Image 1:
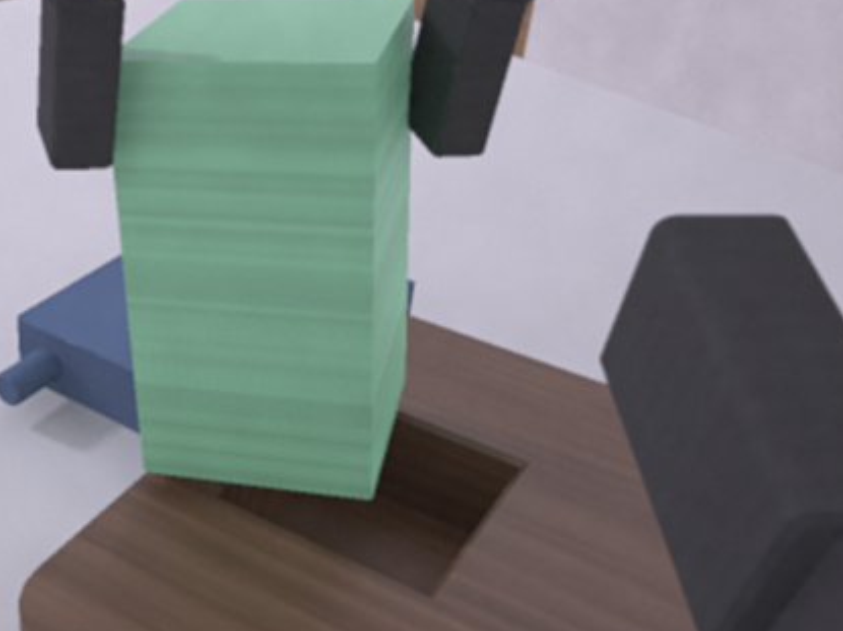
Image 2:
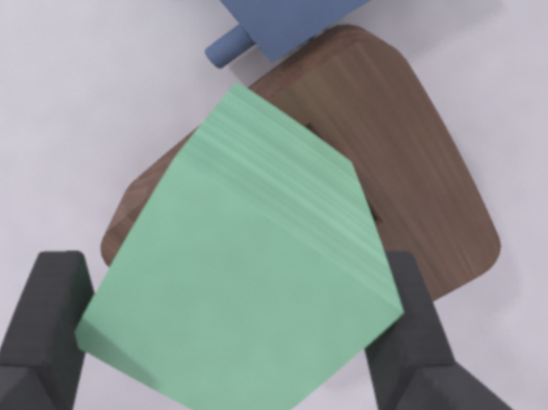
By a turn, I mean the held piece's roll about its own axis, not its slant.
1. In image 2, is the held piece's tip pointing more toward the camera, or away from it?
Away

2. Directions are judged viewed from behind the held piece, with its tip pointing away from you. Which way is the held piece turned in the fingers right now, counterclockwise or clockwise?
Clockwise
